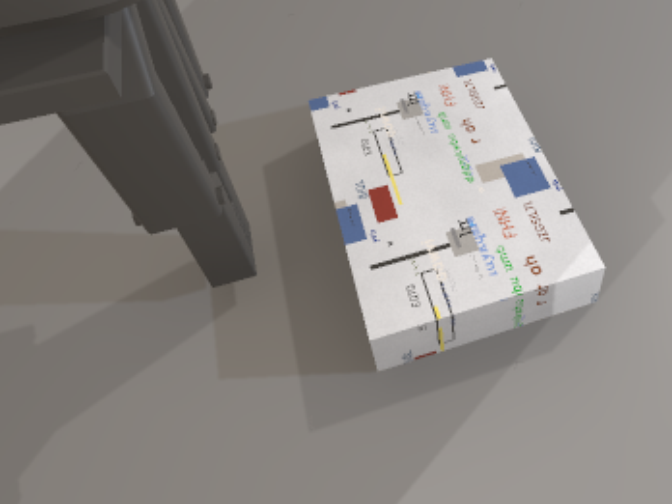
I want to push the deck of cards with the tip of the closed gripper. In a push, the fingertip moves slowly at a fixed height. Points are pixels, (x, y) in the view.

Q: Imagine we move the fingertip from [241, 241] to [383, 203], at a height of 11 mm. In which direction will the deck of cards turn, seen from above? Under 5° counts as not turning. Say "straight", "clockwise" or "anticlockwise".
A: straight
